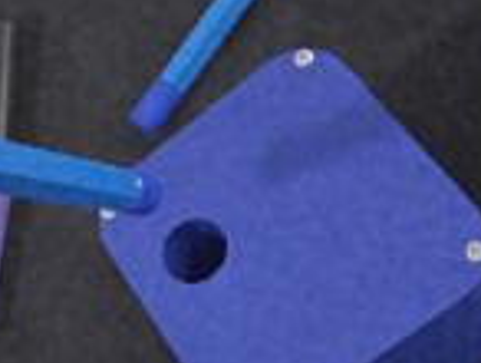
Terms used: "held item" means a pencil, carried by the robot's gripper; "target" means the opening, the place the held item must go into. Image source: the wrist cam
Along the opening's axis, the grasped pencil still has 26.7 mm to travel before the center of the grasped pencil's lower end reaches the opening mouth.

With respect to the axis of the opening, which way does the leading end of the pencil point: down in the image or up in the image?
Up

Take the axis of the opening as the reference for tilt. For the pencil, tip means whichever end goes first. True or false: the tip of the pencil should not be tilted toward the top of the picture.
True

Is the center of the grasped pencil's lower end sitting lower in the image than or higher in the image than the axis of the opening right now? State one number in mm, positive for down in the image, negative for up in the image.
-4.0

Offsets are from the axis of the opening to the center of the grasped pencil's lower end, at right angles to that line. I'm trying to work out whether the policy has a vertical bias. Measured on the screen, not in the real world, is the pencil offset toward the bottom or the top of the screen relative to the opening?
Top
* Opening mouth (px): (194, 250)
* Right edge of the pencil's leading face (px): (159, 190)
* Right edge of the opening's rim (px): (227, 244)
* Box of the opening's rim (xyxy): [162, 218, 227, 283]
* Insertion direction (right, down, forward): [0.53, 0.33, 0.78]
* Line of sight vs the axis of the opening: 27°
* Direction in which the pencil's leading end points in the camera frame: [0.50, 0.06, 0.87]
